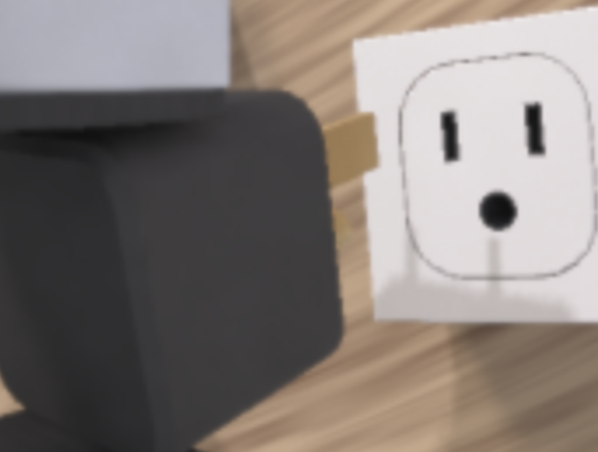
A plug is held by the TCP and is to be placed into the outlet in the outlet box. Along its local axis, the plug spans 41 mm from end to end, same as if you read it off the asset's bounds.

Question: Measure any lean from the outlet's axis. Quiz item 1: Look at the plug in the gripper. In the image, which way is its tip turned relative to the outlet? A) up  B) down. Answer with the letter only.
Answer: A

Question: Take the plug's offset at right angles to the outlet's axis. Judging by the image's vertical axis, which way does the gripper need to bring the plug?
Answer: Down

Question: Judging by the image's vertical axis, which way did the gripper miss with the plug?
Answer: Up

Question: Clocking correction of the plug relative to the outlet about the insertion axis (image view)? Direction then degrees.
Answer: CCW 5 deg

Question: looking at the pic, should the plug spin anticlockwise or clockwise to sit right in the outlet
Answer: anticlockwise

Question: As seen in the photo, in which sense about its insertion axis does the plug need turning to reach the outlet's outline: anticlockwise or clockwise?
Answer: anticlockwise

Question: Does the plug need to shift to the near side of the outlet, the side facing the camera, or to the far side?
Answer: near

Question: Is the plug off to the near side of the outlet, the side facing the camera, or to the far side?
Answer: far

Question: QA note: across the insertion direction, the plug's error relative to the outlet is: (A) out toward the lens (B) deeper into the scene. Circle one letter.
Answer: B

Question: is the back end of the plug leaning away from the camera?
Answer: yes

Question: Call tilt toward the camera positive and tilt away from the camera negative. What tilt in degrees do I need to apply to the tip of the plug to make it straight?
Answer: -8°

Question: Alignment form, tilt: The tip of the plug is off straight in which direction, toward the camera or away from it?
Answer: The tip is off straight by 8° toward the camera.
